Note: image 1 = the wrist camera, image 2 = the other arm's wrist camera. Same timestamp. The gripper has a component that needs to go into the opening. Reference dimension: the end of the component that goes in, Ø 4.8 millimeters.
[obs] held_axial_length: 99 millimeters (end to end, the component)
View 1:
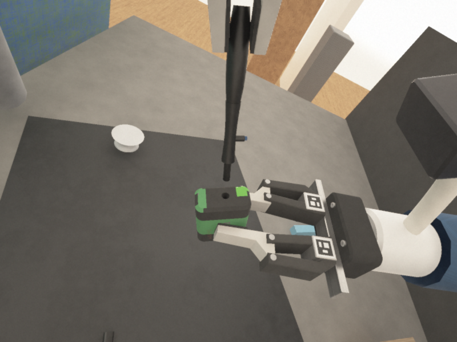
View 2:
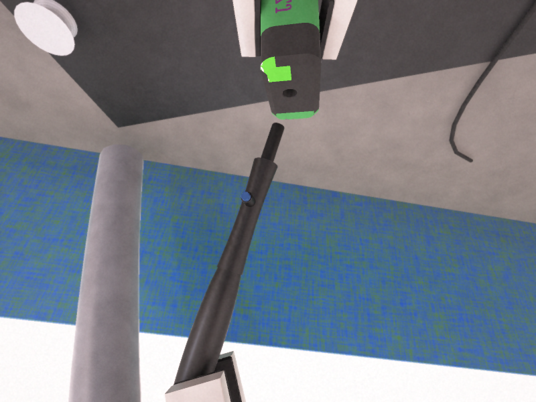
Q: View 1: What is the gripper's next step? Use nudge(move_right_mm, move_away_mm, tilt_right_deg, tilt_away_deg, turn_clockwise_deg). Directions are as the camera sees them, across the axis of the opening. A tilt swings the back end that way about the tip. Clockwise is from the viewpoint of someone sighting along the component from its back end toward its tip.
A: nudge(0.5, -4.4, 0, -18, 0)
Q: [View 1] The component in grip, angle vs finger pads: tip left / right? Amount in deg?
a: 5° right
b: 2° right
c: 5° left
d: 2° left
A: d
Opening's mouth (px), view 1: (225, 195)
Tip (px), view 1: (226, 179)
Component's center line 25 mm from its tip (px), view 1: (229, 146)
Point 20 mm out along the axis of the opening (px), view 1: (227, 178)
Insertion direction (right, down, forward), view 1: [-0.06, 0.63, 0.78]
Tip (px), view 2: (278, 126)
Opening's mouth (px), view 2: (289, 93)
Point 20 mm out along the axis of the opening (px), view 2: (290, 143)
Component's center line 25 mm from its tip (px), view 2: (257, 188)
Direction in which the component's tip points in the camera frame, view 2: [0.30, -0.93, 0.22]
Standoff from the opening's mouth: 13.1 mm
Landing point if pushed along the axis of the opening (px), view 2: (278, 94)
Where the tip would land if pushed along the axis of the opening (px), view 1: (225, 190)
